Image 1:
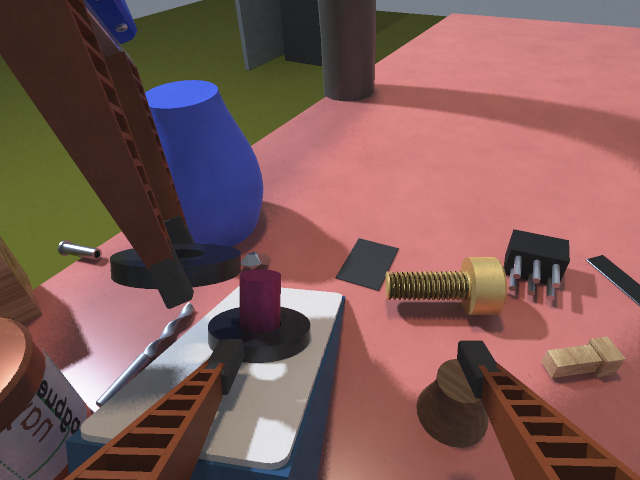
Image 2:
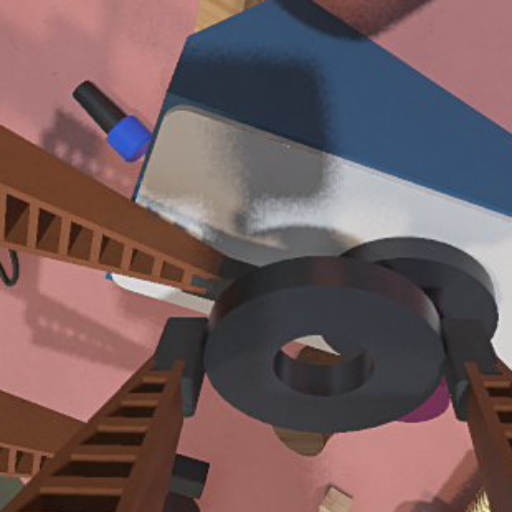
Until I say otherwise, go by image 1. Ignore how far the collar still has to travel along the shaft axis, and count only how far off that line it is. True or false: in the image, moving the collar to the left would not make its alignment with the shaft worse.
False
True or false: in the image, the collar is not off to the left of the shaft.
False
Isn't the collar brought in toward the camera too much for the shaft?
Yes
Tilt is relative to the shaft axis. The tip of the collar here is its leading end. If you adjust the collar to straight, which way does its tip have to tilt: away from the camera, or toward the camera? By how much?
Away from the camera, 3 degrees
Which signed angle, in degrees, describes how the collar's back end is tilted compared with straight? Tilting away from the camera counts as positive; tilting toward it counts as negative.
+3°
